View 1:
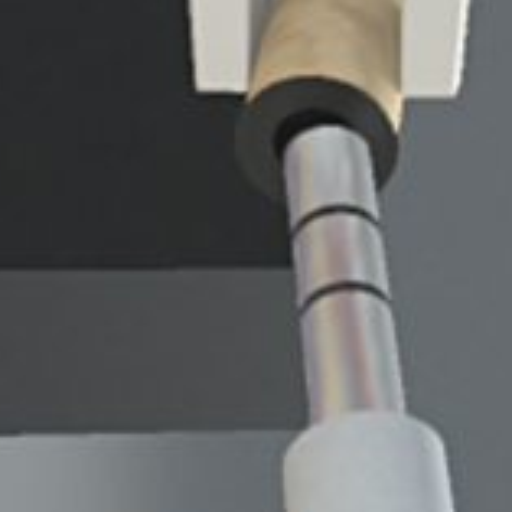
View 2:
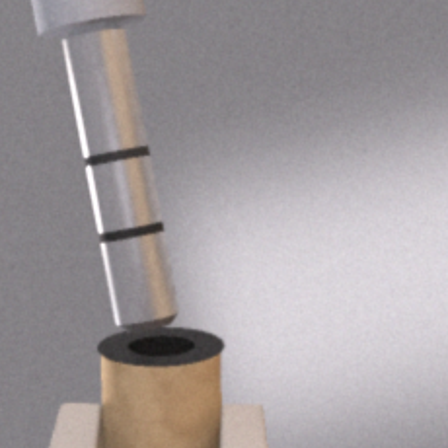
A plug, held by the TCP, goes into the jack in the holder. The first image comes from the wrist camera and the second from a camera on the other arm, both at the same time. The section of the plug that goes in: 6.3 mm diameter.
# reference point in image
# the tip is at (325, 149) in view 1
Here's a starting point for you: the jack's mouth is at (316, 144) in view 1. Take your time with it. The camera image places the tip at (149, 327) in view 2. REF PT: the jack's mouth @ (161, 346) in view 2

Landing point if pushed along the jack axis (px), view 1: (329, 132)
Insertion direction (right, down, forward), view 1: [0.04, -0.57, 0.82]
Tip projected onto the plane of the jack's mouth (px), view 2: (150, 349)
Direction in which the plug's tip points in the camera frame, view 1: [-0.14, -0.70, 0.70]
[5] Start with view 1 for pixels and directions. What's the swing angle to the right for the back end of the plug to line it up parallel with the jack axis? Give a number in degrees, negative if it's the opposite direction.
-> -12
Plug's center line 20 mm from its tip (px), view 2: (111, 126)
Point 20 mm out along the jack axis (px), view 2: (157, 146)
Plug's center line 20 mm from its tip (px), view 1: (350, 349)
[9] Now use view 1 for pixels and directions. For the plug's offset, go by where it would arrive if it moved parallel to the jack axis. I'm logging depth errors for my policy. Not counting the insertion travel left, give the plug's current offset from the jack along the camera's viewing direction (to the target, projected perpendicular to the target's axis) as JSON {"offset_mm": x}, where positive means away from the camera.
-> {"offset_mm": -1.3}
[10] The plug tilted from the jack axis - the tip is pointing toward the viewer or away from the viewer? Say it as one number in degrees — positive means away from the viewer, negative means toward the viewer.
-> -8
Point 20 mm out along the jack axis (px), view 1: (284, 305)
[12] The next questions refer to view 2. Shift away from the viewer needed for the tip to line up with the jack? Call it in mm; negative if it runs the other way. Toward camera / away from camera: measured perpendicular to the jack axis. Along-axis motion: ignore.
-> 1.1
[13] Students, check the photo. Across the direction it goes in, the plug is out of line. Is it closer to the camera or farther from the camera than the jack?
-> Closer
